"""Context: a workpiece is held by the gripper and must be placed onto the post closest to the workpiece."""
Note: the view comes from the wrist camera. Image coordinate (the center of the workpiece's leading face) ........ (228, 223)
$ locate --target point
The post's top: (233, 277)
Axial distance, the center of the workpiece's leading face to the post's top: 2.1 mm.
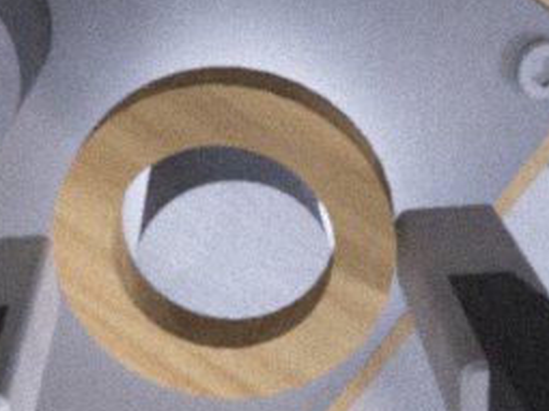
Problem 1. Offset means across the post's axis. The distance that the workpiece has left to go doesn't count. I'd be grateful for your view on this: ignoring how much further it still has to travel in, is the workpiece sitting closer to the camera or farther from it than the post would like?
closer

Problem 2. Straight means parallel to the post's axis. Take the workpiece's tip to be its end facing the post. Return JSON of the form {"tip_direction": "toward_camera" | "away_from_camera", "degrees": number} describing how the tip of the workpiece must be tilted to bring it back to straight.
{"tip_direction": "away_from_camera", "degrees": 4}

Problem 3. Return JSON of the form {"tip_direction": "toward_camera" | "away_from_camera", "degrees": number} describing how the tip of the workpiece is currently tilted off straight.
{"tip_direction": "toward_camera", "degrees": 4}

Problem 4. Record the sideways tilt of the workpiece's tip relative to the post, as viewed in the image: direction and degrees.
Right, 7°

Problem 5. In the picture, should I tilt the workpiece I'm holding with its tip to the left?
Yes

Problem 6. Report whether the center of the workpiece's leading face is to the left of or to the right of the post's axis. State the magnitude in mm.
Left, 0.3 mm

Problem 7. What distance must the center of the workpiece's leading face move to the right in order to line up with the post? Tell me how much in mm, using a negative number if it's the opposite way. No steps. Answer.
+0.3

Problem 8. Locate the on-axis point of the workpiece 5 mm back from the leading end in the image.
(222, 247)

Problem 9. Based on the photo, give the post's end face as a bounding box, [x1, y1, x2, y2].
[133, 181, 334, 367]

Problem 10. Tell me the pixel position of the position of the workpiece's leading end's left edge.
(67, 223)

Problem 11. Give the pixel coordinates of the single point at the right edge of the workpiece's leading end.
(394, 223)

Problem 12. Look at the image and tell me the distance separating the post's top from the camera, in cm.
11.5 cm

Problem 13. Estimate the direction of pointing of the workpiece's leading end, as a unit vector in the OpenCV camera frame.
[0.13, -0.41, 0.90]

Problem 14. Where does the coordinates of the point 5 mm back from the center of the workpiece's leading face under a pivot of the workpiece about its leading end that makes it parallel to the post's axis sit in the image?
(229, 243)

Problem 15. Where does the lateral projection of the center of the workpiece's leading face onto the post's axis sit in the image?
(234, 286)

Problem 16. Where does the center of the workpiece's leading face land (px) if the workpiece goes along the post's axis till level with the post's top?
(227, 215)
